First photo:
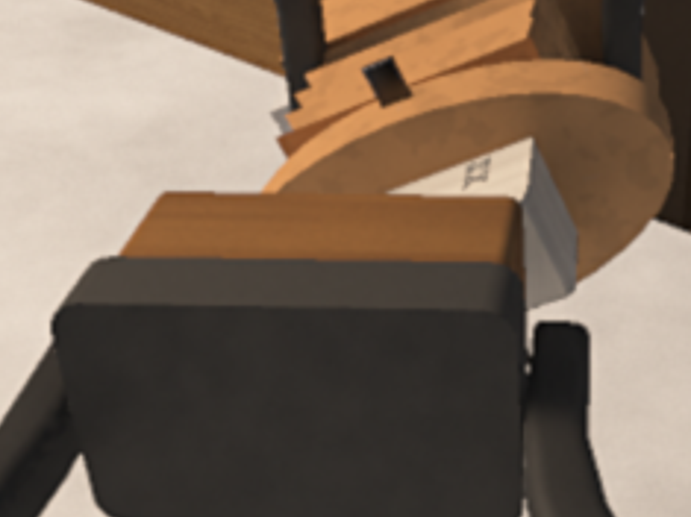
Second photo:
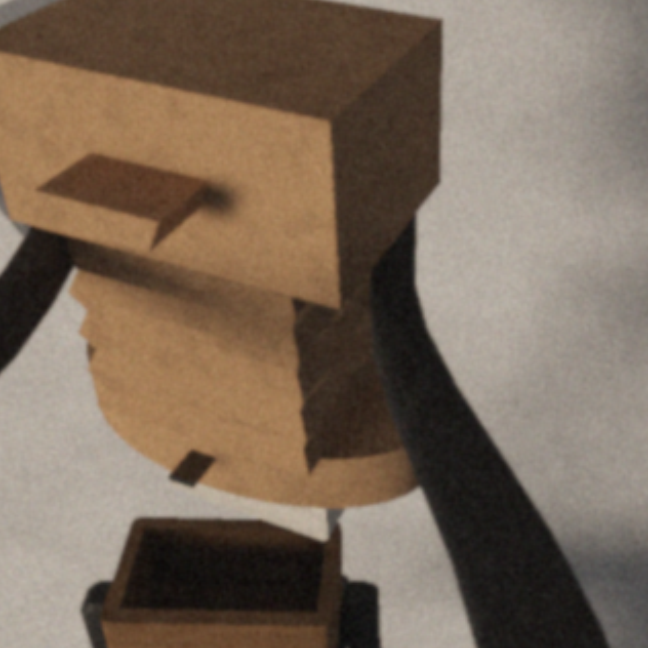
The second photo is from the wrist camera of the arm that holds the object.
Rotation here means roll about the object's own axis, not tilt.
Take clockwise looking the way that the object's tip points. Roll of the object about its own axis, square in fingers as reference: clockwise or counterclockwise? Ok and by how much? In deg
Clockwise, 22.2°

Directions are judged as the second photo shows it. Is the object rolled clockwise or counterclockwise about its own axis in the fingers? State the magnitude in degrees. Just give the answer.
Clockwise, 22.2°

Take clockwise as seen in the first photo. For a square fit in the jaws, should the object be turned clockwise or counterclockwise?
Clockwise

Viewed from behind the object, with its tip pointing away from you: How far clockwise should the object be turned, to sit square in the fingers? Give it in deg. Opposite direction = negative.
-22.2
